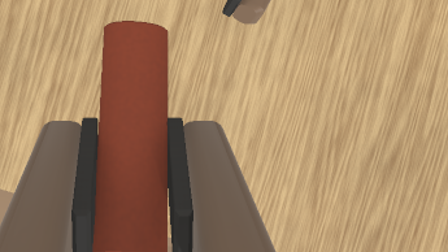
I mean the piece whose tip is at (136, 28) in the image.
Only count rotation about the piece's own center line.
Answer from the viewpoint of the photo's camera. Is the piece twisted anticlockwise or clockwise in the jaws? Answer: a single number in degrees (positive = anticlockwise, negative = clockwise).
-8.6

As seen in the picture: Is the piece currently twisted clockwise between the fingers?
yes

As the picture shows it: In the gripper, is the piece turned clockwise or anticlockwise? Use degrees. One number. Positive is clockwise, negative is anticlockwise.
8.6

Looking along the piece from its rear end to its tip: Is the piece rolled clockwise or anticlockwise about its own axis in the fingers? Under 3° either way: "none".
clockwise
